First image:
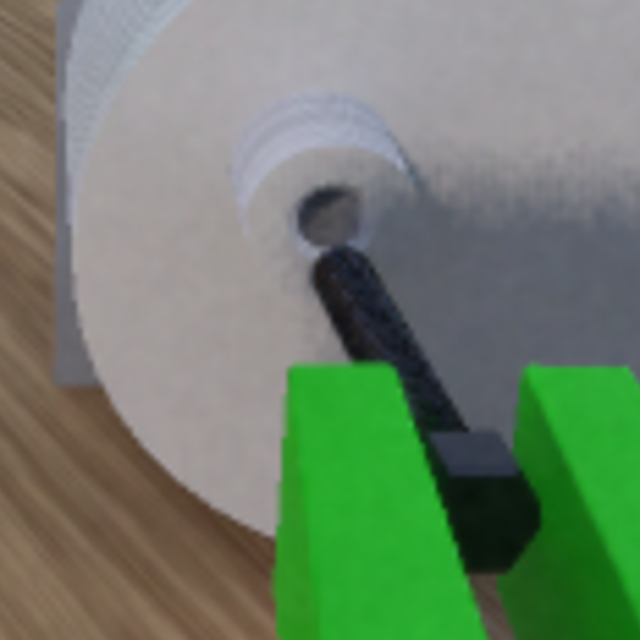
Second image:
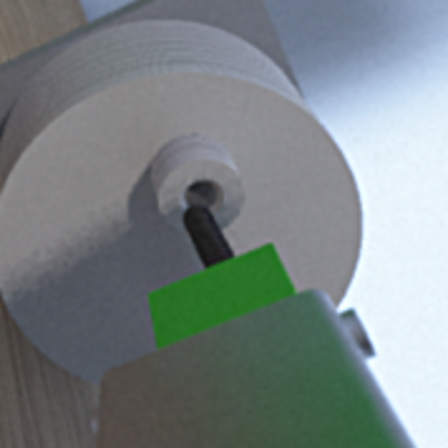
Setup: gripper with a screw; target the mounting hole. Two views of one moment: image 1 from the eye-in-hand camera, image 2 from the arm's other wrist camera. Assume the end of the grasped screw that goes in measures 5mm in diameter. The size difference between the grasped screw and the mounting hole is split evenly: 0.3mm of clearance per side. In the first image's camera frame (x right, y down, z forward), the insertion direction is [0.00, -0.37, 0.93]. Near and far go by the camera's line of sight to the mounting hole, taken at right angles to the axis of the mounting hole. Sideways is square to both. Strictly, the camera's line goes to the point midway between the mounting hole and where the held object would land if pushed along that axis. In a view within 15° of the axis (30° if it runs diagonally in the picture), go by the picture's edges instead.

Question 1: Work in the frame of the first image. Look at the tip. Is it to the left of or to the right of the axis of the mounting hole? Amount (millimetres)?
Left, 0.7 mm

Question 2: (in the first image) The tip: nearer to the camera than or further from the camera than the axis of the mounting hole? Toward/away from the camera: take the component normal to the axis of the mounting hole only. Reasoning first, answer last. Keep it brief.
The first image: tip at [340, 272], mounting hole at [332, 224]
The second image: tip at [196, 216], mounting hole at [201, 198]
Let g be the gap along the axis, d the offset away from the first image's camera, and s the offset to the right in the first image
s ≈ -0.7 mm
In the first image it looks 3.9 mm out along the axis: 0.48 g + 0.88 d = 3.9
In the second image it looks -1.9 mm across the axis (right is positive): -0.91 d + 0.41 s = -1.9
Solving: g = 4.9 mm, d = 1.8 mm
So: Further

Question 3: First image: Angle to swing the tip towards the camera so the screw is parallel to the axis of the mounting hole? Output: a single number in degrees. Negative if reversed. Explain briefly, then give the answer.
Tip at [340, 272]
30 mm back along its center line: [446, 464]
If it were straight, that would be at [411, 493]
The difference has a component of 16.3 px nearer to the camera
At about 12.76 px/mm, that's 16.3 / 12.76 = 1.3 mm
Its tail end leans asin(1.3 / 30) = 2° that way, so its tip points further from the camera
So: +2

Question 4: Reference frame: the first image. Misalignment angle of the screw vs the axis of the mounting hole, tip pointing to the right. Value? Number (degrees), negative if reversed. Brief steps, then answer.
Tip at [340, 272]
30 mm back along its center line: [446, 464]
If it were straight, that would be at [411, 493]
The difference has a component of 42.3 px to the right
At about 15.5 px/mm, that's 42.3 / 15.5 = 2.7 mm
Its tail end leans asin(2.7 / 30) = 5° that way, so its tip points to the left
So: -5
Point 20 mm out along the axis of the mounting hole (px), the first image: [374, 350]
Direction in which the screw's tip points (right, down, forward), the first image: [-0.08, -0.30, 0.95]
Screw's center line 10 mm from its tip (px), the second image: [212, 248]
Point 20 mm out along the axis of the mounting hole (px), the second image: [224, 259]
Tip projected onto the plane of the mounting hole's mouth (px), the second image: [191, 202]
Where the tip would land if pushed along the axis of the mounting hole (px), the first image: [330, 244]
